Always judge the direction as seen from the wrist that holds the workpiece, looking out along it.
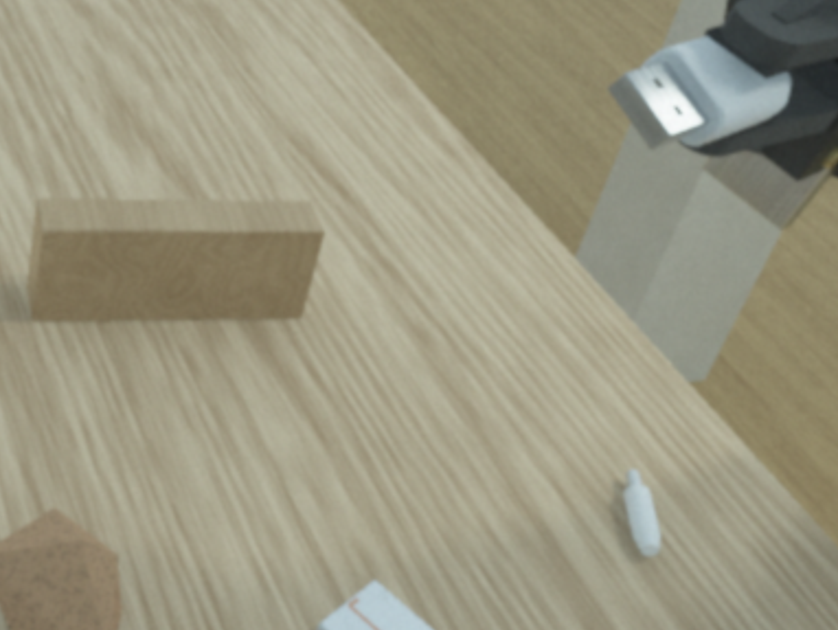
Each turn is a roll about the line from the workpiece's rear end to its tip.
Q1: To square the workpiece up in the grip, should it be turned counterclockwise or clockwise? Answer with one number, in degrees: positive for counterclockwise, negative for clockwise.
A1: -18
